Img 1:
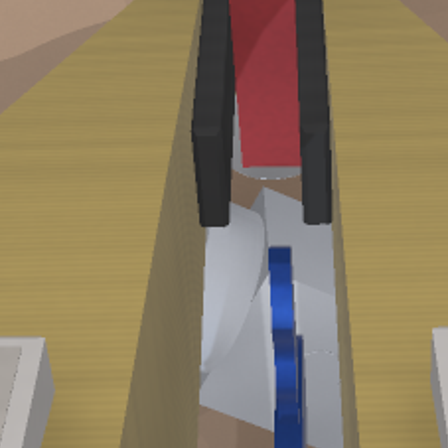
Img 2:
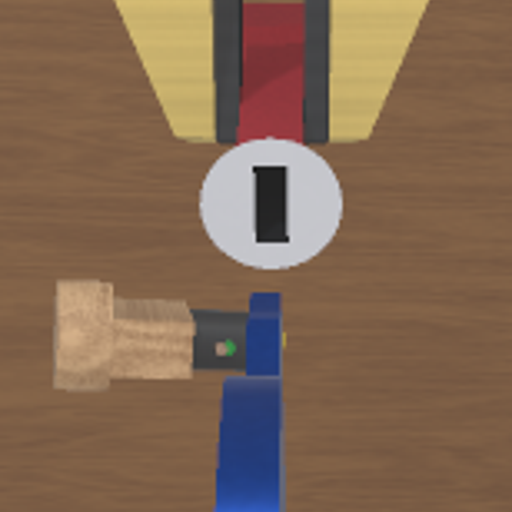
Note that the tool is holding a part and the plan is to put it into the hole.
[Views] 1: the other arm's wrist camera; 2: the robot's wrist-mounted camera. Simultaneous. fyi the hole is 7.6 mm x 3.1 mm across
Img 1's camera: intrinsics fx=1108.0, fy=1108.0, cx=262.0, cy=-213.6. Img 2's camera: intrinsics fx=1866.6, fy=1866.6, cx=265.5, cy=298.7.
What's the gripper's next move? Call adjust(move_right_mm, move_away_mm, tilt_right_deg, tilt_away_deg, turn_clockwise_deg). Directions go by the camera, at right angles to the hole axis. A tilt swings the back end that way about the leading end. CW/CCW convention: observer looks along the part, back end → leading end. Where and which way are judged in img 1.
adjust(0.1, 0.0, 0, 0, 0)
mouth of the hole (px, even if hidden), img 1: [273, 129]
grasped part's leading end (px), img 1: [279, 255]
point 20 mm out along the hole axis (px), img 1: [280, 252]
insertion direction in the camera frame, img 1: [-0.05, -0.86, -0.50]
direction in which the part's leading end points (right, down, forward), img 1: [-0.05, -0.86, -0.51]
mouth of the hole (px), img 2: [271, 204]
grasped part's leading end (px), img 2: [266, 304]
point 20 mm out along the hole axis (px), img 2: [268, 301]
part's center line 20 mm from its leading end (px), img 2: [262, 429]
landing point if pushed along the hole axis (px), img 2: [269, 204]
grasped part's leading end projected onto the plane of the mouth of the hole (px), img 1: [271, 130]
